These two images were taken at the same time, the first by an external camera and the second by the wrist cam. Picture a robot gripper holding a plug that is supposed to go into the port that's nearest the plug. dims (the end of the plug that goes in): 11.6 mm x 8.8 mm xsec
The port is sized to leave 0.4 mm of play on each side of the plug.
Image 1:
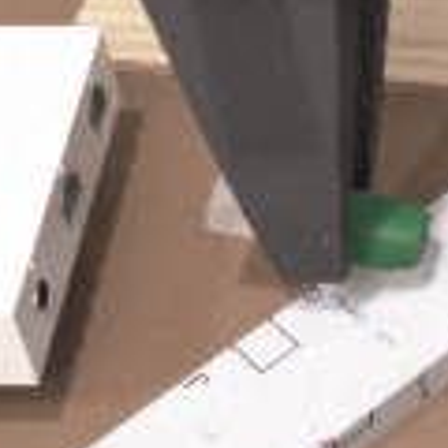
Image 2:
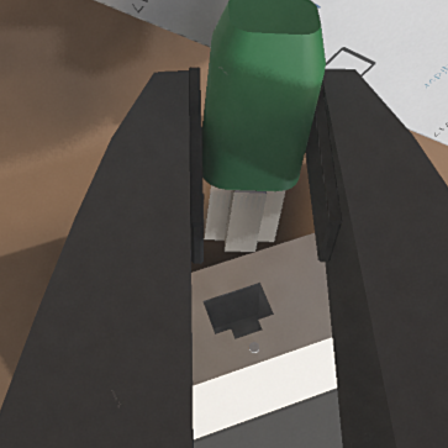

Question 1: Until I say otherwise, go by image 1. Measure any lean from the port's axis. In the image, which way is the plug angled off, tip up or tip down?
Tip up
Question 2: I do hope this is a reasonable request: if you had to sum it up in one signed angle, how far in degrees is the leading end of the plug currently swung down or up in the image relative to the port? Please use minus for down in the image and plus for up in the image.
+10°
